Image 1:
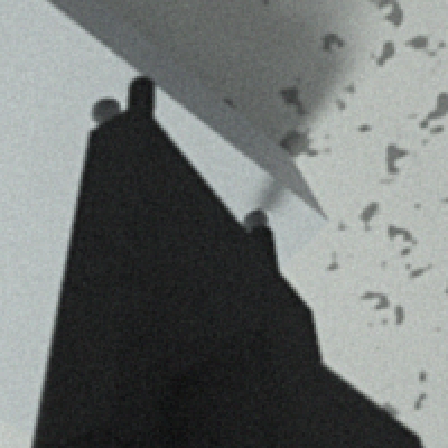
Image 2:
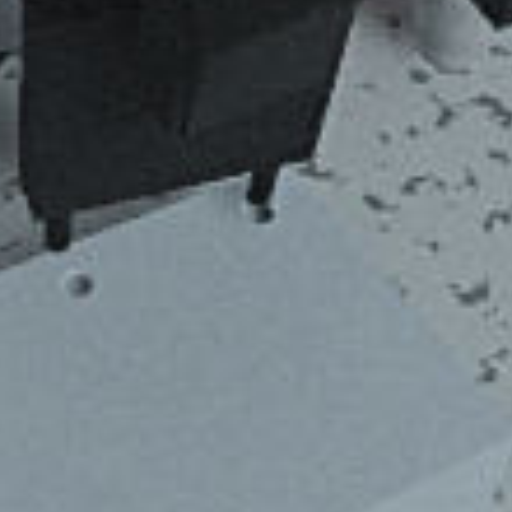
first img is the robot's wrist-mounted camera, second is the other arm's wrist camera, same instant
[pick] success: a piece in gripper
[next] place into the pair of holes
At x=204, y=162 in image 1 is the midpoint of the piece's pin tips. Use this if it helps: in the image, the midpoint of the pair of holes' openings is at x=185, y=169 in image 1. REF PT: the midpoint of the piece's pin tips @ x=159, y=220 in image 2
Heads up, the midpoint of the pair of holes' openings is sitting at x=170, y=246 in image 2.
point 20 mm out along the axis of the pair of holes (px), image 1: x=212, y=249
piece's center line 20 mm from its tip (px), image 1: x=208, y=255
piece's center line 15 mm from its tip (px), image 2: x=168, y=165
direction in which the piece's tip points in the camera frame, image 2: [-0.07, 0.43, 0.90]
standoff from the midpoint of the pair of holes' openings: 0.26 cm
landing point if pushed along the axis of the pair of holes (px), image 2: x=158, y=231
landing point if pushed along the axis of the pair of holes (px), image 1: x=200, y=153
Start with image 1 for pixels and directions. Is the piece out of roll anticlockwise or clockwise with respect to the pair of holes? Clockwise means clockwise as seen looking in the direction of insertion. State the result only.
clockwise
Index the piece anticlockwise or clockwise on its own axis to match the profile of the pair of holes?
anticlockwise
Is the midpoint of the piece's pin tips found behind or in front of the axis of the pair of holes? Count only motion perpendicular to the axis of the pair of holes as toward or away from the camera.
in front
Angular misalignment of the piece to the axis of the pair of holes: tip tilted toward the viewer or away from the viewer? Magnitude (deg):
1° toward
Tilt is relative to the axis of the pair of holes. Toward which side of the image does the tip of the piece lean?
Right
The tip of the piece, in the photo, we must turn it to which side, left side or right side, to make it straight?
left
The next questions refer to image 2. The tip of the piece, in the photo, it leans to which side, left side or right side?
left
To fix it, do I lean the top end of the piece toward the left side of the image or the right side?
Left side
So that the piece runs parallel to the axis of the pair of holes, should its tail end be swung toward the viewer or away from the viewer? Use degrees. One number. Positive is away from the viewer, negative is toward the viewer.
11
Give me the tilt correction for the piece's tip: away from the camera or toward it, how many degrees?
Toward the camera, 11°
